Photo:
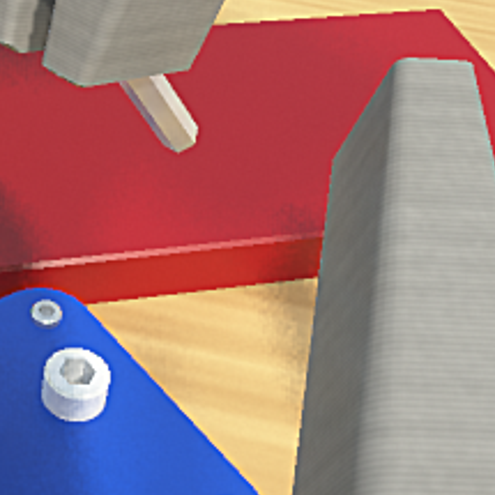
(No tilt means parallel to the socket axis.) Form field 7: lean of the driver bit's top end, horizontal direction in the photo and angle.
Left, 25.0°

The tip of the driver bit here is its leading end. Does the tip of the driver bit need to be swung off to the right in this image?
No.

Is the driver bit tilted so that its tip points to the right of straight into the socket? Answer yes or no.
yes

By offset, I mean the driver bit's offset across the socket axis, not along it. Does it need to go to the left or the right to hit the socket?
left

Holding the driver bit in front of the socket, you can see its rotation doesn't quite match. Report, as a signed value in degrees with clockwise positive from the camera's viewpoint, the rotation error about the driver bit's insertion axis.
-9.1 degrees

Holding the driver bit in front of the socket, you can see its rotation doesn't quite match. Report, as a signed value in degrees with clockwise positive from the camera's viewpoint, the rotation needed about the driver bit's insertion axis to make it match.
+9.1 degrees

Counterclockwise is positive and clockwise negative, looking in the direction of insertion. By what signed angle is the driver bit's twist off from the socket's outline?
+9.1°

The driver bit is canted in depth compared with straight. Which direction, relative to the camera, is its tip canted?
Away from the camera

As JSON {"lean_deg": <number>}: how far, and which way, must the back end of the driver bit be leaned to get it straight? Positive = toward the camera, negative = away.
{"lean_deg": -25.4}

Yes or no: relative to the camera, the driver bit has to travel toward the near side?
No
